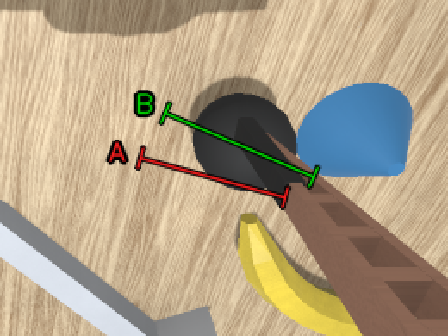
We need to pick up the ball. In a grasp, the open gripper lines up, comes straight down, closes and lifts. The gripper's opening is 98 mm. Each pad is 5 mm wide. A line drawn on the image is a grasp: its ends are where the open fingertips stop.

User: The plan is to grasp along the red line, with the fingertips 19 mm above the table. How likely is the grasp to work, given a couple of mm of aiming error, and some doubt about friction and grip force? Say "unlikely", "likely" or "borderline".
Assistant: unlikely
